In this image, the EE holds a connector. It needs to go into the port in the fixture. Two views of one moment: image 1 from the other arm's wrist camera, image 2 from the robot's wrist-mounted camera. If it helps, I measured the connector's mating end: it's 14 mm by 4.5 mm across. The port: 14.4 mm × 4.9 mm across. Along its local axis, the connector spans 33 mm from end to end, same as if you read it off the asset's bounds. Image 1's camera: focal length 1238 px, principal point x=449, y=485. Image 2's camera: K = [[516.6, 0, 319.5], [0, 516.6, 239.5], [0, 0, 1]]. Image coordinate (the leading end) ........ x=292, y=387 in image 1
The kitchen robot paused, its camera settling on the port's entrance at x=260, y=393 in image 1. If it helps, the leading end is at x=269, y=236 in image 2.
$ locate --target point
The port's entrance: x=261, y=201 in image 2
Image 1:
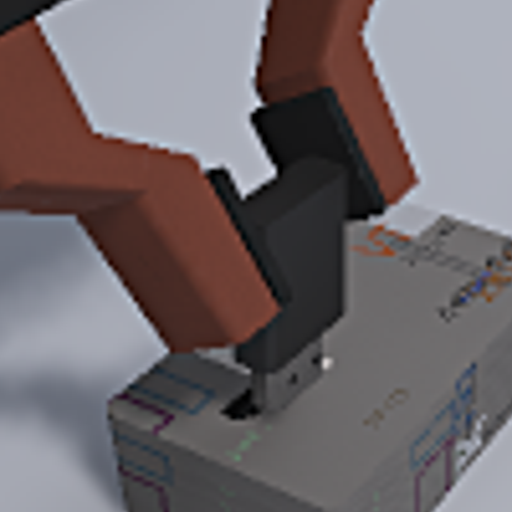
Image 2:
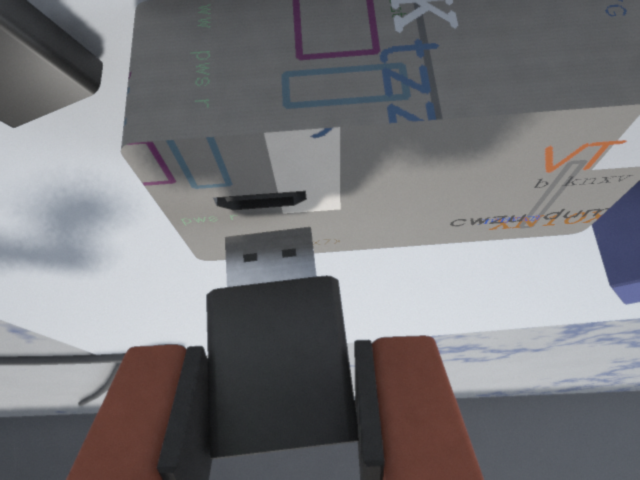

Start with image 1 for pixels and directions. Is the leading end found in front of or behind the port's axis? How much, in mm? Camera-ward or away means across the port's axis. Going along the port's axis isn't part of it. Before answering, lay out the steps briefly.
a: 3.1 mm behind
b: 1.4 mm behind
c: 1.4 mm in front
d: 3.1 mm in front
Image 1: leading end at x=292, y=387, port at x=260, y=393
Image 2: leading end at x=269, y=236, port at x=261, y=201
Let g be the gap along the axis, d the offset away from image 1's camera, and s the offset to the right in image 1
s ≈ 4.9 mm
In image 1 it looks 0.7 mm out along the axis: 0.77 g + 0.63 d - 0.01 s = 0.7
In image 2 it looks 5.8 mm out along the axis: 0.89 g - 0.33 d + 0.33 s = 5.8
Solving: g = 3.5 mm, d = -3.1 mm
Answer: d
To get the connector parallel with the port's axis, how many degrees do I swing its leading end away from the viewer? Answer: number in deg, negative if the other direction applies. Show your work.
If it were straight, the connector would be seen about 51° from end-on
It's seen about 53° from end-on
Its back end leans 53 - 51 = 2° away from the viewer, so its leading end points toward the viewer
Answer: 2
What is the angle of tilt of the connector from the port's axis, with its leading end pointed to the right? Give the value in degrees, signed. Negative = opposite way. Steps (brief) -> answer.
Leading end at x=292, y=387
30 mm back along its center line: x=288, y=208
If it were straight, that would be at x=282, y=213
The difference has a component of 6.4 px to the right
At about 7.48 px/mm, that's 6.4 / 7.48 = 0.9 mm
Its back end leans asin(0.9 / 30) = 2° that way, so its leading end points to the left
Answer: -2
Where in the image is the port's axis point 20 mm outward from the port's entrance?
x=251, y=285
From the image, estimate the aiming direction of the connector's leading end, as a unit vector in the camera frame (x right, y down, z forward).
[-0.07, 0.75, 0.66]
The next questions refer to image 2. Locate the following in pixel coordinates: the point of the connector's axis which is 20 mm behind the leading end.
x=279, y=357
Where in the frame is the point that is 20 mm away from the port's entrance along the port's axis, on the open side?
x=264, y=326
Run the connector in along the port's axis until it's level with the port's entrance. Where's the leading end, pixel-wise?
x=269, y=217
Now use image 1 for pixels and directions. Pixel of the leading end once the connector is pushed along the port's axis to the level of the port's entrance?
x=293, y=405
